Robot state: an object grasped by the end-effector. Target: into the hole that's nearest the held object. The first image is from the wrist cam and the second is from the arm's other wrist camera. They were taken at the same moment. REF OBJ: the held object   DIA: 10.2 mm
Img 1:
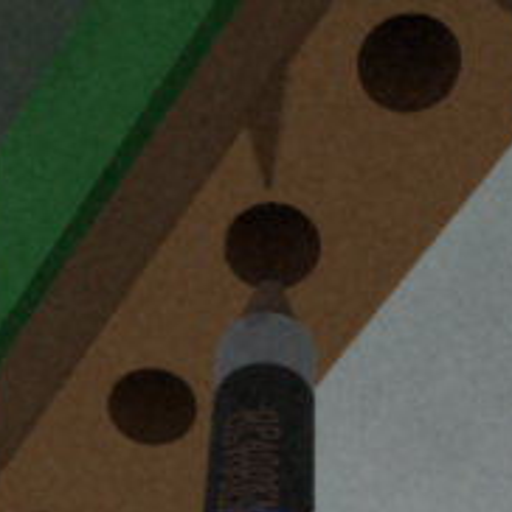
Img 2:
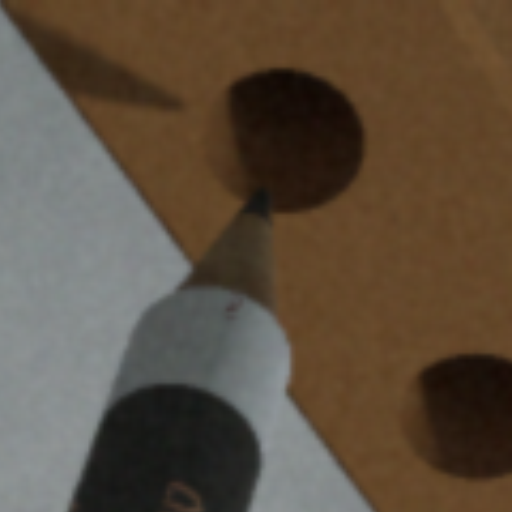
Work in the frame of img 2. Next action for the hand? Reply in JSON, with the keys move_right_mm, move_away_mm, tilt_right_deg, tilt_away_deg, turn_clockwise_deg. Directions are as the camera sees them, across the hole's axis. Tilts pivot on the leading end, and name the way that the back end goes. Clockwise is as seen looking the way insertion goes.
{"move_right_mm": 0.2, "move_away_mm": 0.0, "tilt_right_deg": 0, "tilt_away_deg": 0, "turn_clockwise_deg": 0}
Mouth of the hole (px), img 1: (272,246)
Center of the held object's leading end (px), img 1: (270,272)
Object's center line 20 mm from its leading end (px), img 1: (266,363)
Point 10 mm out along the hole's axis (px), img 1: (269,288)
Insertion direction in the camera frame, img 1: [0.07, -0.63, 0.77]
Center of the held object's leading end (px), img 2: (262,195)
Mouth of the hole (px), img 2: (283,142)
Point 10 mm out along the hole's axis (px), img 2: (255,224)
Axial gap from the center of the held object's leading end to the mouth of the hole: 6.7 mm
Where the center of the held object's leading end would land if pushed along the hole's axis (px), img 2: (280,140)
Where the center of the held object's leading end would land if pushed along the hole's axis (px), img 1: (272,245)
